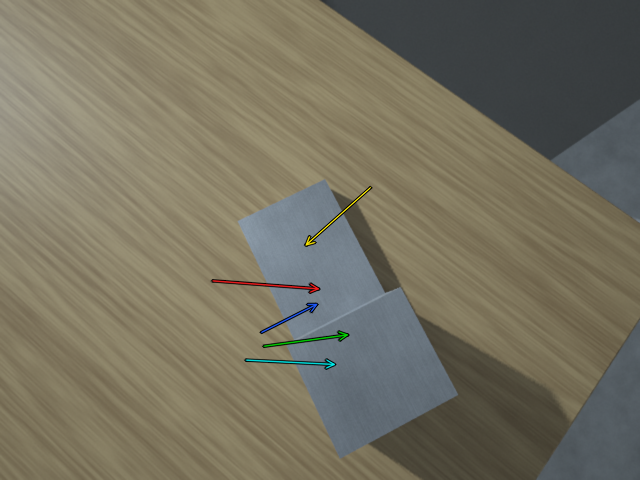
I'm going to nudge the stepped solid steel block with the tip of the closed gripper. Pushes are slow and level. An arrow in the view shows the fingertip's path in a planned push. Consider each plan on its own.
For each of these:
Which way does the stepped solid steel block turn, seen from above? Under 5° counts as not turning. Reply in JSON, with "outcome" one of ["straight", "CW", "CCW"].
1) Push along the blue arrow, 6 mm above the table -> {"outcome": "CW"}
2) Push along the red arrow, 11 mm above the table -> {"outcome": "CW"}
